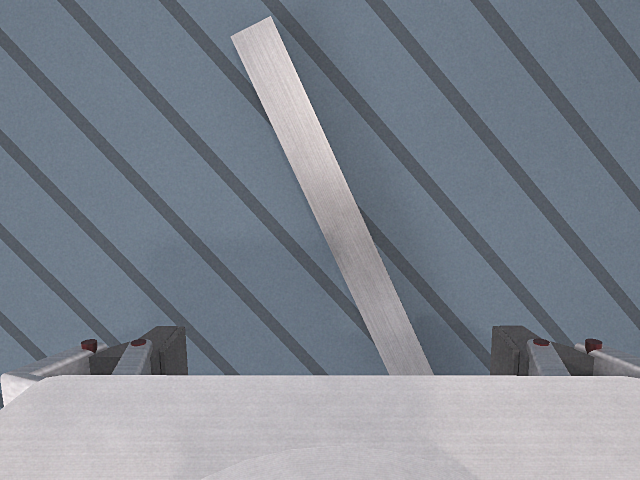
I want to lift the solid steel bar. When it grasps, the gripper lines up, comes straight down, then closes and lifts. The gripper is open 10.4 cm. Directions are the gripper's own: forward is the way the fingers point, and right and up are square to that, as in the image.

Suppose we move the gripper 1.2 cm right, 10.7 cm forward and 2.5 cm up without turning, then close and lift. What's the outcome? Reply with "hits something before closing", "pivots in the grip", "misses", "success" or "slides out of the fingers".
pivots in the grip
